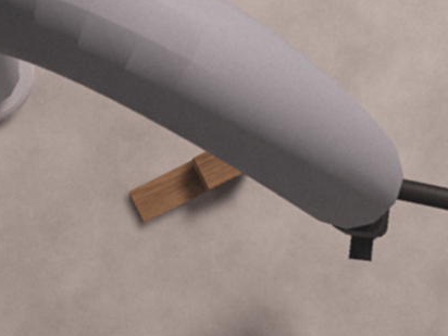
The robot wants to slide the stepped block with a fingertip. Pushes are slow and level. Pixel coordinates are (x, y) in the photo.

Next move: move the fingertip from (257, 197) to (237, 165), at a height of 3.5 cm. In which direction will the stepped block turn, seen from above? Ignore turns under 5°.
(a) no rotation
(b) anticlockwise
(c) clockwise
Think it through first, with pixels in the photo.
In the photo, it goes mostly up.
The center of mass is at (208, 170).
The push's line passes right of the center of mass.
Pushing up, right of the center of mass, turns it counterclockwise.
Answer: b
